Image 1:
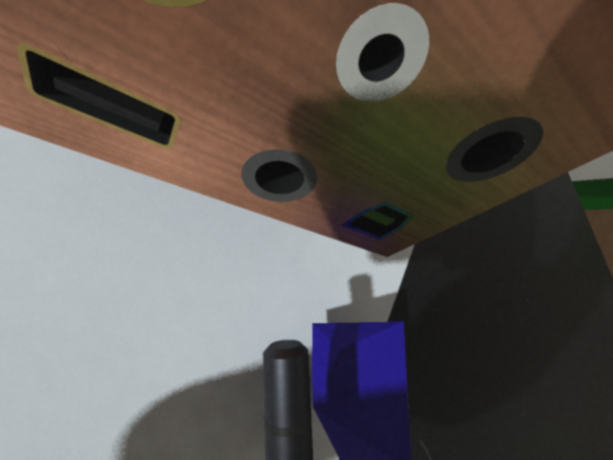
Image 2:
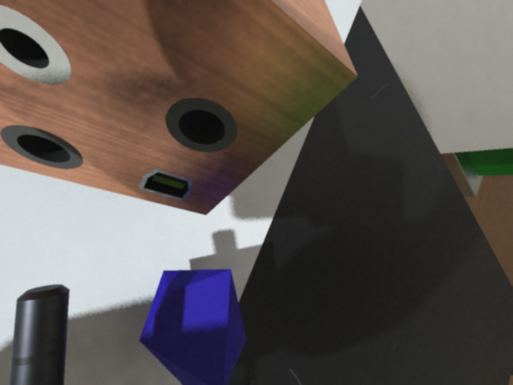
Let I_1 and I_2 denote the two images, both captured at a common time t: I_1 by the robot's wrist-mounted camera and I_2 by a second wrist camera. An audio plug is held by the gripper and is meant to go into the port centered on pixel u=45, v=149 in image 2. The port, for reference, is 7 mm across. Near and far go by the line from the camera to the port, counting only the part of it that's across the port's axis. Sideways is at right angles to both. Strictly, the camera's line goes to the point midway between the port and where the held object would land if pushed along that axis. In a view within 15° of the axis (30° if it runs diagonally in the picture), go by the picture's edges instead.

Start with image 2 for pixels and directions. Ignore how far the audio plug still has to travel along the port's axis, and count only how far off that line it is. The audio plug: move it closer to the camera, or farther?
Closer

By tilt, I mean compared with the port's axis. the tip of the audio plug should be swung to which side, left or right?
right

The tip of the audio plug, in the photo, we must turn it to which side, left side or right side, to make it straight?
right

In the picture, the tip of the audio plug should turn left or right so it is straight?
right

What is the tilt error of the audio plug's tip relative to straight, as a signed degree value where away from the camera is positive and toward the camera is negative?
-16°

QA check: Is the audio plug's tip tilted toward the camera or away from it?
The tip is tilted 16° toward the camera.

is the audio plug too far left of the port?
no

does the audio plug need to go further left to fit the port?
yes

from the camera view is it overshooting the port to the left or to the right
to the right
